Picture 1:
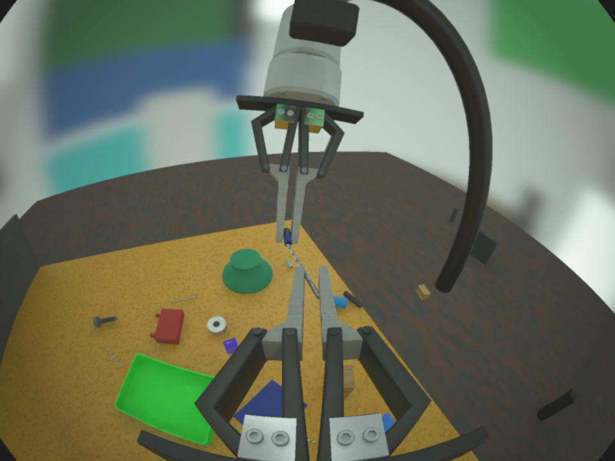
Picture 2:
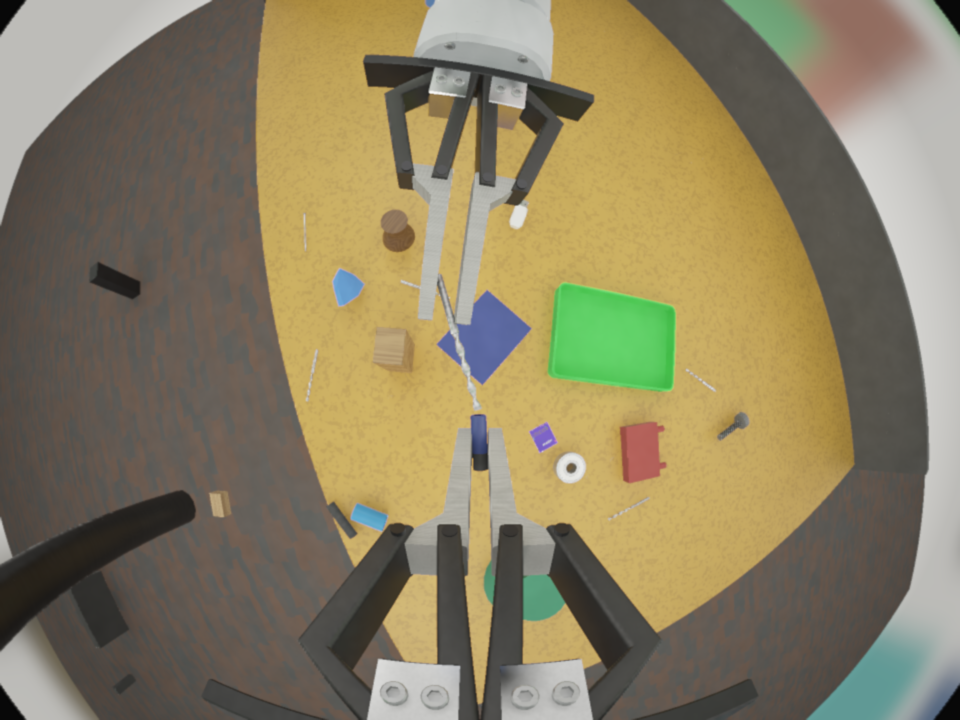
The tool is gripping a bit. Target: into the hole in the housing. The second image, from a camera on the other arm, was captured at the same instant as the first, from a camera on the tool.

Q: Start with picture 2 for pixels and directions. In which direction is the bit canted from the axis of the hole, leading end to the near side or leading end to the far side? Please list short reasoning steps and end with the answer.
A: If it were straight, the bit would be seen about 81° from end-on
It's seen about 85° from end-on
Its rear end leans 85 - 81 = 4° to the far side, so its leading end points to the near side
Final answer: Near side

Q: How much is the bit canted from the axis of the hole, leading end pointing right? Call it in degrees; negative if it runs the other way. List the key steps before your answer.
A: Leading end at (478, 409)
50 mm back along its center line: (444, 297)
If it were straight, that would be at (472, 291)
The difference has a component of 28.6 px left
At about 2.34 px/mm, that's 28.6 / 2.34 = 12.2 mm
Its rear end leans asin(12.2 / 50) = 14° that way, so its leading end points right
Final answer: 14
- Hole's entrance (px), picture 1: (288, 243)
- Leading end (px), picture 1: (288, 244)
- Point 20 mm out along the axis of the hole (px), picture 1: (290, 256)
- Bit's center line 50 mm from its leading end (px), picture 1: (312, 286)
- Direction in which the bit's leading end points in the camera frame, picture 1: [-0.38, -0.50, 0.78]
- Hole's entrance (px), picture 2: (478, 415)
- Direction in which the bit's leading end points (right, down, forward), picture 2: [0.29, 0.96, -0.05]
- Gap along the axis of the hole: 2.3 mm
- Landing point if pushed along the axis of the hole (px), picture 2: (478, 415)
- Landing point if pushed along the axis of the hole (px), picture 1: (288, 243)
